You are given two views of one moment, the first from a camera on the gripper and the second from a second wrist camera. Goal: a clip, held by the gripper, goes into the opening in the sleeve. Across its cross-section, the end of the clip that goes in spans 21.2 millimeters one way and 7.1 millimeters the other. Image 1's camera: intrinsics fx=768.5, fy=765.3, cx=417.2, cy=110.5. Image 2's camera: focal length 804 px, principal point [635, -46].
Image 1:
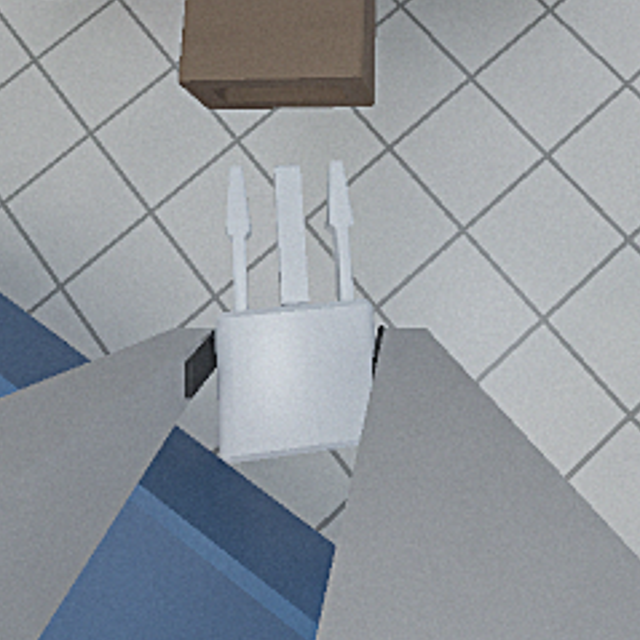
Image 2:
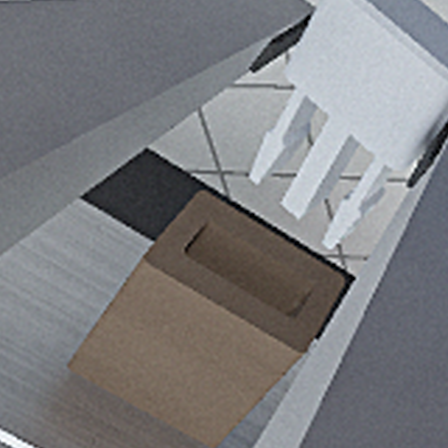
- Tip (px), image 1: [286, 169]
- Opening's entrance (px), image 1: [280, 94]
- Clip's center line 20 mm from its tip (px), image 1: [293, 285]
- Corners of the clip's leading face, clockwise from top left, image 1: [229, 167], [343, 160], [338, 170], [230, 177]
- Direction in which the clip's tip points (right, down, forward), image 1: [-0.11, -0.95, 0.30]
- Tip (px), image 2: [304, 201]
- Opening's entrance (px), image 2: [251, 269]
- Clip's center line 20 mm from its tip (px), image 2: [347, 126]
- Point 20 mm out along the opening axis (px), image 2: [304, 204]
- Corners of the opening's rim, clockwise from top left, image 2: [208, 219], [316, 284], [295, 320], [181, 252]
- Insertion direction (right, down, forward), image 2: [-0.62, 0.68, 0.40]
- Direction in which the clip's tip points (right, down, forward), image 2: [-0.53, 0.74, 0.42]
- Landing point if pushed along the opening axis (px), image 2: [275, 237]
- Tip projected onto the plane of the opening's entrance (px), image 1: [289, 107]
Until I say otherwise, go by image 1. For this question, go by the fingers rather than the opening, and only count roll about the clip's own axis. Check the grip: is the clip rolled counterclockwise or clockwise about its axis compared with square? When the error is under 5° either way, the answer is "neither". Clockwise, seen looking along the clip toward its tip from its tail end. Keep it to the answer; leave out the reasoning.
Clockwise
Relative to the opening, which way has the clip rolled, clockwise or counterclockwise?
Clockwise
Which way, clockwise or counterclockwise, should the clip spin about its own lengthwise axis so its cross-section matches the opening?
Counterclockwise
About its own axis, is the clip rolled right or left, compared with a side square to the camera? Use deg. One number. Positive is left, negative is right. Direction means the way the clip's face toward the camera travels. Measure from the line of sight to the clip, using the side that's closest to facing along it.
-3
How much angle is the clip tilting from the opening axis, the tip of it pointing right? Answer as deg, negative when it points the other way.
-6
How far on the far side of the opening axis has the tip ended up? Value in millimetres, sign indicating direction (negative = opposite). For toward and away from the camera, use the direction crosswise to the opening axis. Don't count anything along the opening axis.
+7.4
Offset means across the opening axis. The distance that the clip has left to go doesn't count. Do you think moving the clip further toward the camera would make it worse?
No
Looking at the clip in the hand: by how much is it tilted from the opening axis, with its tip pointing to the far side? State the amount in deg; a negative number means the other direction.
+2
